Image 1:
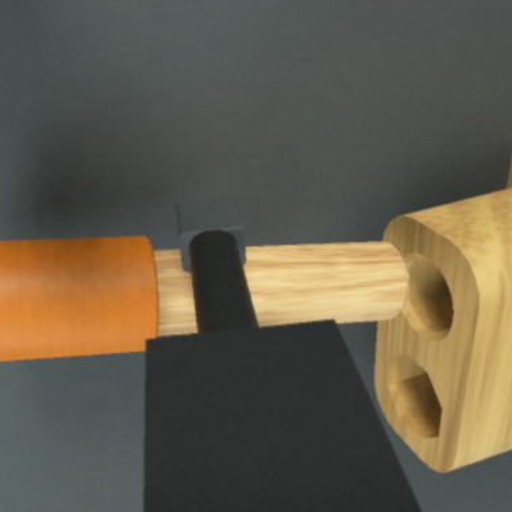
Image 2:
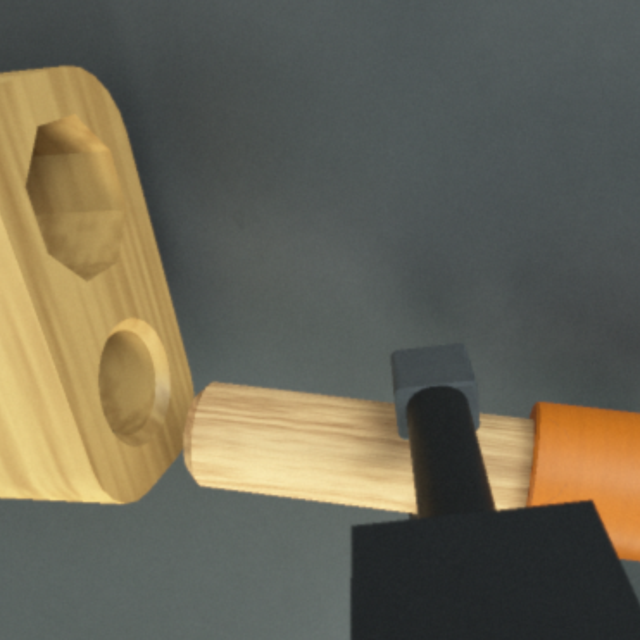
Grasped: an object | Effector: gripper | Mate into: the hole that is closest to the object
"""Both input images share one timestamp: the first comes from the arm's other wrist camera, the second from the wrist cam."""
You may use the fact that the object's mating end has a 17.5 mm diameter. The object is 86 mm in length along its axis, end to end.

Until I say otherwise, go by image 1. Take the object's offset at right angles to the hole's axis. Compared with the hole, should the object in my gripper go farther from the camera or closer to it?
It should go farther from the camera.
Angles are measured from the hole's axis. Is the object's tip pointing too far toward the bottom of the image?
Yes
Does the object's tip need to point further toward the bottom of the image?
No
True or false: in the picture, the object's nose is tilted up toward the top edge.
False
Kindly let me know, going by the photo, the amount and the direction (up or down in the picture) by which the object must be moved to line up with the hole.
Down, 5 mm
